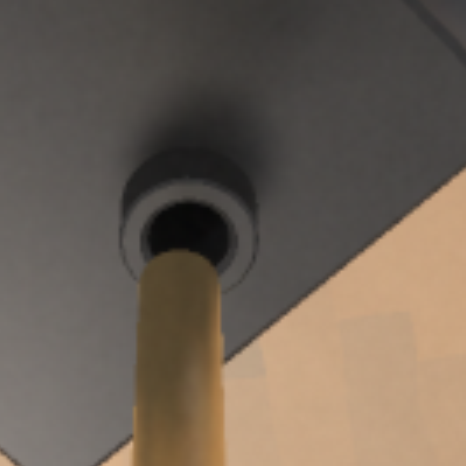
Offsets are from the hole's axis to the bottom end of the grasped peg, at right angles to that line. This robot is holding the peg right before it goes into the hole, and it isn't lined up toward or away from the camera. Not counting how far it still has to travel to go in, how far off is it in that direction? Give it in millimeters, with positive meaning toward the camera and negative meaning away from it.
+1.1 mm
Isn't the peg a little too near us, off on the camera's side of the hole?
Yes
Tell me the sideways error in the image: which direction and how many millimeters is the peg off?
Left, 0.9 mm
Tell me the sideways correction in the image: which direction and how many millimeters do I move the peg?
Right, 0.9 mm
